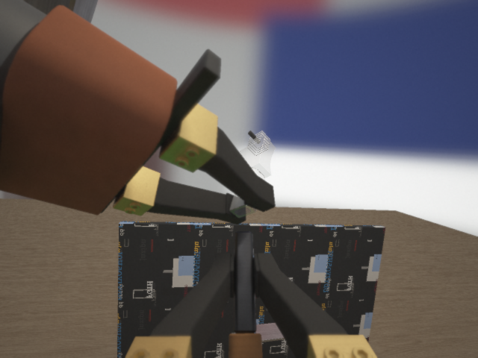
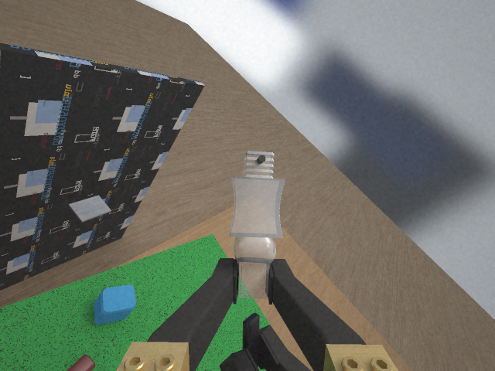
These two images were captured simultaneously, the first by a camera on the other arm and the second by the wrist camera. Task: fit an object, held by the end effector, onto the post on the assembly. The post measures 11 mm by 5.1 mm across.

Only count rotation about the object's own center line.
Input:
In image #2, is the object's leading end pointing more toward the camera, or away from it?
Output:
Away
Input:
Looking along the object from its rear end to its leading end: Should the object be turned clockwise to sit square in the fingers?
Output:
Yes
